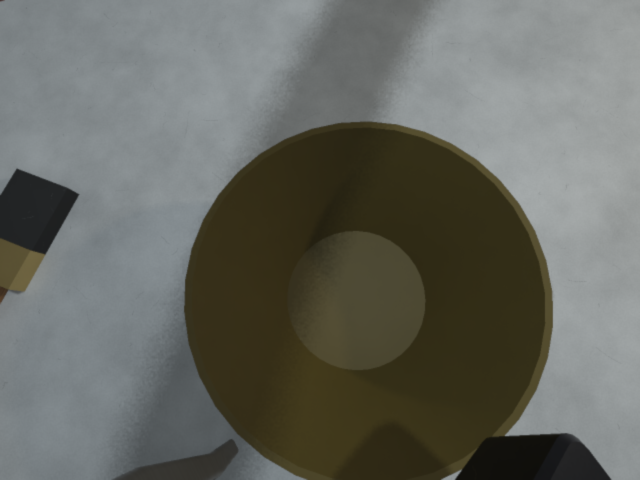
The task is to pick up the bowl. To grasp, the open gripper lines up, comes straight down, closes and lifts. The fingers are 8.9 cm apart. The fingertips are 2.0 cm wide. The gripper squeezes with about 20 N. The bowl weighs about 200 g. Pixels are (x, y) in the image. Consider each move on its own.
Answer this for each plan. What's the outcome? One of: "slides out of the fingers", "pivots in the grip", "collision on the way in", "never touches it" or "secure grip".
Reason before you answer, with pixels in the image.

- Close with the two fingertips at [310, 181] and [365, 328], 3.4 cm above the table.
Way in: a finger hits the bowl at [288, 155].
Answer: collision on the way in

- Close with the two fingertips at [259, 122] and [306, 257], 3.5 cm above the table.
Way in: clear.
The fingers overlap it by 3.2 cm from their tips.
Width at the pads: 2.7 cm
Once gripped, the pads press on it about 25° from head-on.
Weight: about 200 g
Center of mass: [359, 293], 7.3 cm horizontally from the middle of where it's gripped
That's more twist than the pads can resist.
Answer: pivots in the grip
